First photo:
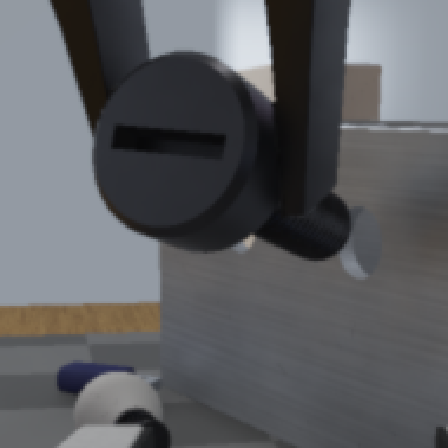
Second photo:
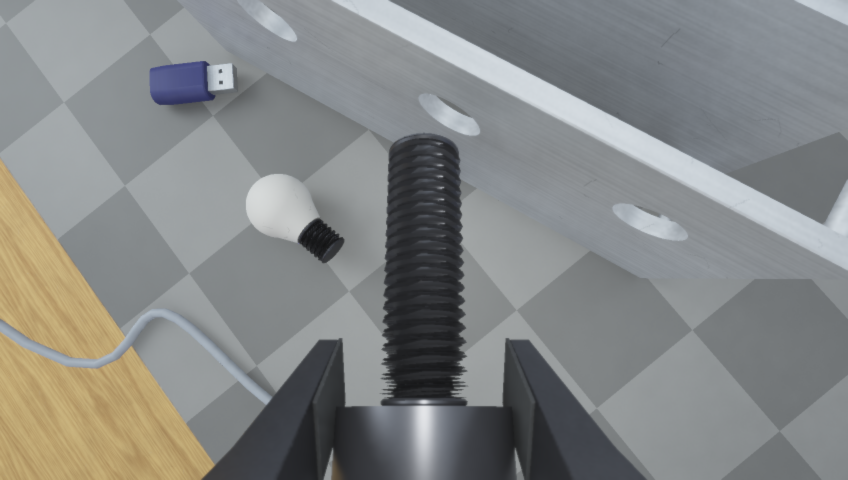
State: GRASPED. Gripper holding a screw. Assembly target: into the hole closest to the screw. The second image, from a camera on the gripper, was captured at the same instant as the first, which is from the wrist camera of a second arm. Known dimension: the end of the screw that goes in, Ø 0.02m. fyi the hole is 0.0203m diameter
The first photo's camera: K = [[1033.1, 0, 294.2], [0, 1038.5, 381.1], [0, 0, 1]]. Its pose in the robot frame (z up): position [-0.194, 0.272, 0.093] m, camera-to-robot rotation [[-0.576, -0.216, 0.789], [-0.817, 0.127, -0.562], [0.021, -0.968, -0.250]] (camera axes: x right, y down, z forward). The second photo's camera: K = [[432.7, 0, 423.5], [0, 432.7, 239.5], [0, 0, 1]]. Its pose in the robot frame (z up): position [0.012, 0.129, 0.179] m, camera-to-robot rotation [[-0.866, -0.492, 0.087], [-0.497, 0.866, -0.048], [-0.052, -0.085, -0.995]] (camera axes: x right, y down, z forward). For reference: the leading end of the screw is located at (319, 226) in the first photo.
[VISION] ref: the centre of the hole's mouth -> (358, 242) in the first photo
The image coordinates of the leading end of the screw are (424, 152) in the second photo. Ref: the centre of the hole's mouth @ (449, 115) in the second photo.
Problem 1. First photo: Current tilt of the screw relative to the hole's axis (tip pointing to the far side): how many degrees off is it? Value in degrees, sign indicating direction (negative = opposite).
32
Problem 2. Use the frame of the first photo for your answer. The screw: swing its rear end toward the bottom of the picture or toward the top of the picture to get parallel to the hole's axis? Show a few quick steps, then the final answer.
Tip at (319, 226)
50 mm back along its center line: (239, 182)
If it were straight, that would be at (156, 235)
The difference has a component of 45.8 px toward the top of the picture
At about 4.3 px/mm, that's 45.8 / 4.3 = 10.7 mm
Its rear end leans asin(10.7 / 50) = 12° that way, so its tip points toward the bottom of the picture
Answer: Down
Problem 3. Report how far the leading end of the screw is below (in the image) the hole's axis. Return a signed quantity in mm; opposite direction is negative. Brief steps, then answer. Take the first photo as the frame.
Tip at (319, 226), hole at (358, 242)
Gap along the axis ≈ 14.0 mm
Pushed straight in, it lands at (359, 224)
Its miss has a component of 17.8 px toward the top of the picture
Scale that way ≈ 3.61 px/mm
Offset = 17.8 / 3.61 = 4.9 mm
Answer: -4.9
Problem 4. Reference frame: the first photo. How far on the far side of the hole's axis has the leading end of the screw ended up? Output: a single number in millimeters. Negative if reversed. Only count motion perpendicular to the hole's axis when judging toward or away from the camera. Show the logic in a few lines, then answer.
The first photo: tip at (319, 226), hole at (358, 242)
The second photo: tip at (424, 152), hole at (449, 115)
Let g be the gap along the axis, d the offset away from the first photo's camera, and s the offset downward in the first photo
s ≈ -4.9 mm
In the first photo it looks 10.5 mm out along the axis: 0.78 g + 0.62 d + 0.01 s = 10.5
In the second photo it looks -0.9 mm across the axis (right is positive): -0.95 d + 0.32 s = -0.9
Solving: g = 14.1 mm, d = -0.7 mm
Answer: -0.7
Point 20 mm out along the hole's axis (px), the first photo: (301, 246)
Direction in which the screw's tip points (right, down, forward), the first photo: [0.39, 0.06, 0.92]
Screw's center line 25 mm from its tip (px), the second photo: (424, 236)
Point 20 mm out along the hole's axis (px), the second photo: (414, 175)
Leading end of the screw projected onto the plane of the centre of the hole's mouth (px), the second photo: (449, 108)
